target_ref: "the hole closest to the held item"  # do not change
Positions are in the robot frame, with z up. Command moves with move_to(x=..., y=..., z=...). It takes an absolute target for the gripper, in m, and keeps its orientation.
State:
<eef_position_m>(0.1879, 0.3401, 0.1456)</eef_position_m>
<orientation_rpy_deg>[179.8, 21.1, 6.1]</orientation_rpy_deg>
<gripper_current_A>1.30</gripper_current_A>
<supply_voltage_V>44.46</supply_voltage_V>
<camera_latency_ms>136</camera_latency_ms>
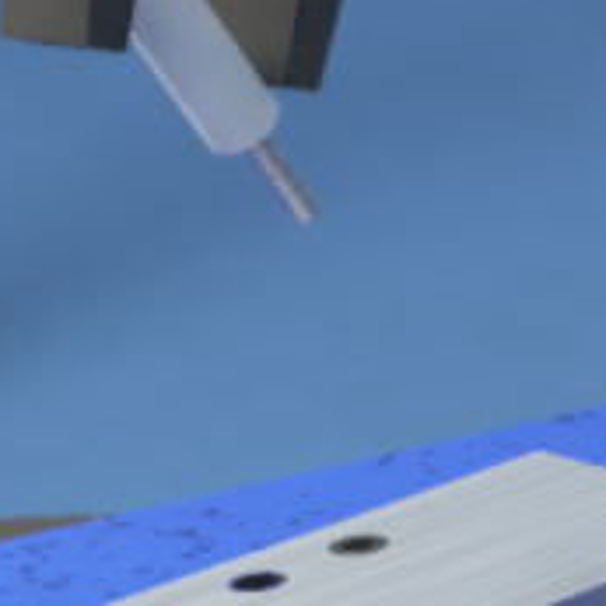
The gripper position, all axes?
(0.1879, 0.3401, 0.1456)
